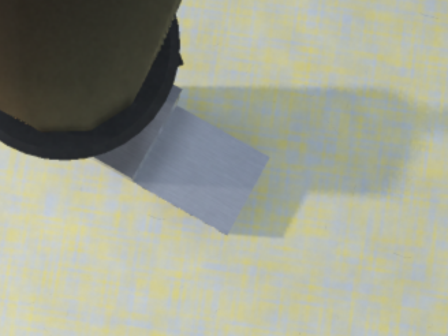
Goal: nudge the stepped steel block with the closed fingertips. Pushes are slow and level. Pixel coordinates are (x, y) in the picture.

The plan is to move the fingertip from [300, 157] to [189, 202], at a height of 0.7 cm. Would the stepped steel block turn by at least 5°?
Yes.

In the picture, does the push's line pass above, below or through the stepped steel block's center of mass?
Below it

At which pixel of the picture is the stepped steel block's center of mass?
[156, 142]
